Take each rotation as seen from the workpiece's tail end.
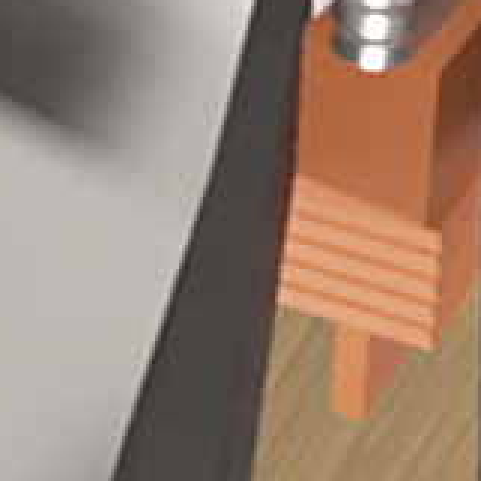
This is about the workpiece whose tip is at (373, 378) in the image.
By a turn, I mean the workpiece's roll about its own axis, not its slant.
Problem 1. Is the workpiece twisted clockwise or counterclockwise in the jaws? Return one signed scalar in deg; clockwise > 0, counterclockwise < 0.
20
